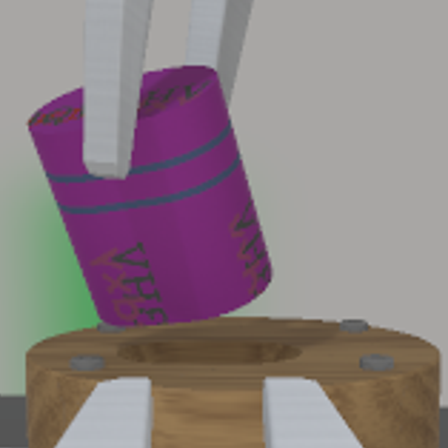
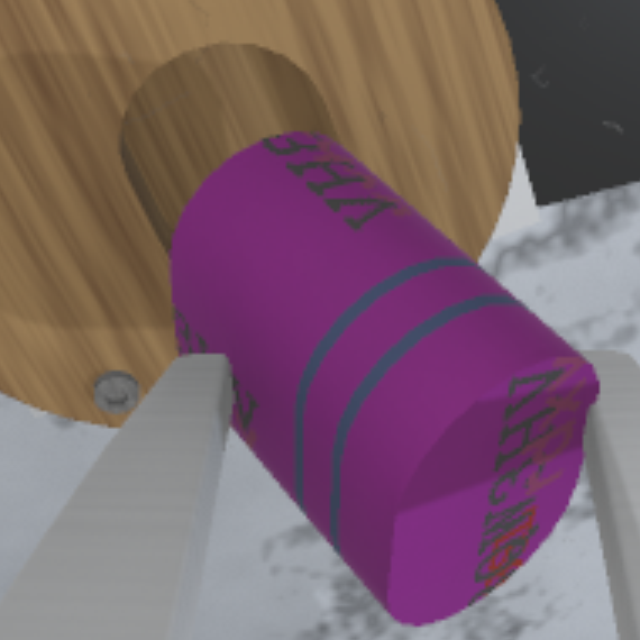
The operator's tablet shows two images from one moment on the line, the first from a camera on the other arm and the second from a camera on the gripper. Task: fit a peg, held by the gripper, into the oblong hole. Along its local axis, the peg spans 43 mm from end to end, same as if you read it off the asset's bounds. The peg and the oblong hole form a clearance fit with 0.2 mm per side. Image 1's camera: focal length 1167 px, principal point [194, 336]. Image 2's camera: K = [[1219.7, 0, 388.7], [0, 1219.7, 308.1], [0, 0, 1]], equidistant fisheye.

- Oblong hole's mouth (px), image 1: [209, 352]
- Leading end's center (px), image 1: [183, 290]
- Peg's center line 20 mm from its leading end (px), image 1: [155, 205]
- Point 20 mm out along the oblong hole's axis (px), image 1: [208, 257]
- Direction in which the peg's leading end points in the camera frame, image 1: [0.27, 0.83, 0.49]
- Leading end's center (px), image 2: [267, 268]
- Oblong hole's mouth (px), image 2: [243, 179]
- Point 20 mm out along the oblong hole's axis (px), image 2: [262, 264]
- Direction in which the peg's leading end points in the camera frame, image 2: [-0.59, -0.57, 0.56]
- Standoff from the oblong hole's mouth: 13 mm
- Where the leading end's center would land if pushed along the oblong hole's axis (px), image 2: [254, 213]
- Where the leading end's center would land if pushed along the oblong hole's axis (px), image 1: [184, 351]
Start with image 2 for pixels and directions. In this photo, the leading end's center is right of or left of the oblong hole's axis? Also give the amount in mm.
0 mm
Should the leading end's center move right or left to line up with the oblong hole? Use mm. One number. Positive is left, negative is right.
0
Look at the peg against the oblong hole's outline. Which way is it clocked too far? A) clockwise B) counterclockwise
A
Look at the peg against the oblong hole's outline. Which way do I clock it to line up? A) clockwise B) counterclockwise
B
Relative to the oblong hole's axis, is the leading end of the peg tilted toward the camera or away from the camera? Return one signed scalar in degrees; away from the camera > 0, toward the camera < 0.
-12
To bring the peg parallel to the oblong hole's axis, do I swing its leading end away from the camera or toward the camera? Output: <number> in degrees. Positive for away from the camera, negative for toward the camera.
12
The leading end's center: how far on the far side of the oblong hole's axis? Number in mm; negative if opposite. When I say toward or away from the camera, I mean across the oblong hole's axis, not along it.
5
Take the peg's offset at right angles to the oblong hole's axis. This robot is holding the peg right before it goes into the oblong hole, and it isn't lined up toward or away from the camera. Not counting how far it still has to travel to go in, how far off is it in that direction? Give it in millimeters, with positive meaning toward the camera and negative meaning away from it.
-5 mm
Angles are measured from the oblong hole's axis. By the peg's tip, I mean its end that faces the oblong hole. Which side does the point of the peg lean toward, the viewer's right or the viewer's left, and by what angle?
The viewer's left, 23°
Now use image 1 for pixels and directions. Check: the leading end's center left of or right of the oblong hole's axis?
Left
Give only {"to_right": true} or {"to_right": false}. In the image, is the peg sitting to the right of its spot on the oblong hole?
{"to_right": false}
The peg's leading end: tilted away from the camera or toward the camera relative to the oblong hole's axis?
Away
